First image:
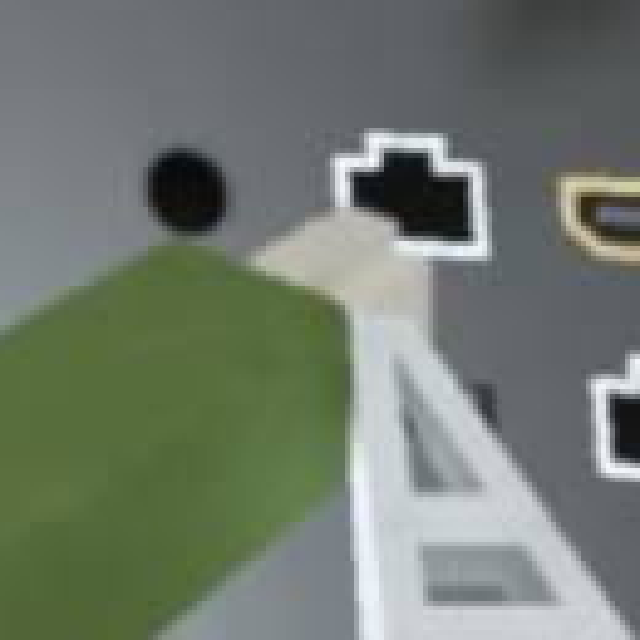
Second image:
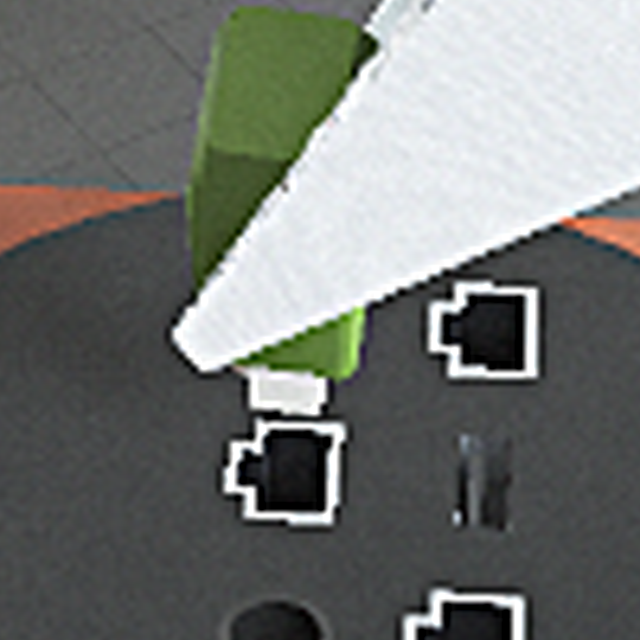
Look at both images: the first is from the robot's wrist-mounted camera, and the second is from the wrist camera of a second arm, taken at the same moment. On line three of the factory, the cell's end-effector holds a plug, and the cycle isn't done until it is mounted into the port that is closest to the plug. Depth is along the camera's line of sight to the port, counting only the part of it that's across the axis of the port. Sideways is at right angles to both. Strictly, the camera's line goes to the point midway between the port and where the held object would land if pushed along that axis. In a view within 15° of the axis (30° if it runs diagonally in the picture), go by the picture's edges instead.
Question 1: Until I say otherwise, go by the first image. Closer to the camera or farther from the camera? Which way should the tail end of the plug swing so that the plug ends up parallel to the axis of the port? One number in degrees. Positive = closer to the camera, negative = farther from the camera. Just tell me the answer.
12

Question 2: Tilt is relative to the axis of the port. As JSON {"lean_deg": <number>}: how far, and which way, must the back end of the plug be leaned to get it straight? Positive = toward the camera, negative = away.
{"lean_deg": 12}

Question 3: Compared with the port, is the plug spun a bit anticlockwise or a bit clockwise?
clockwise

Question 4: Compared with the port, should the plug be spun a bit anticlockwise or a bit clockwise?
anticlockwise

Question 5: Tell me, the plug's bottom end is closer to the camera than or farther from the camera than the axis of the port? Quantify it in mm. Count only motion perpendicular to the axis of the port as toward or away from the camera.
0 mm

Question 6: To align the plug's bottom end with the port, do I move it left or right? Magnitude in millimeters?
0 mm
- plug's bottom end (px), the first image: x=373, y=275
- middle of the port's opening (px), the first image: x=410, y=206
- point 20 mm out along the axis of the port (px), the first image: x=358, y=302
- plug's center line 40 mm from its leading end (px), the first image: x=17, y=513
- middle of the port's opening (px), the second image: x=294, y=471
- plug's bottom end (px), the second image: x=294, y=357
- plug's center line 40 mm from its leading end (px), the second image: x=286, y=137
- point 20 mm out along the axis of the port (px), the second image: x=293, y=314
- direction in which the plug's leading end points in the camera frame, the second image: [-0.01, 0.26, 0.97]
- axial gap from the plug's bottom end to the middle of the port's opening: 15 mm
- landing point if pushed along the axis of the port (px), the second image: x=294, y=471
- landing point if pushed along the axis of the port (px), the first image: x=409, y=206
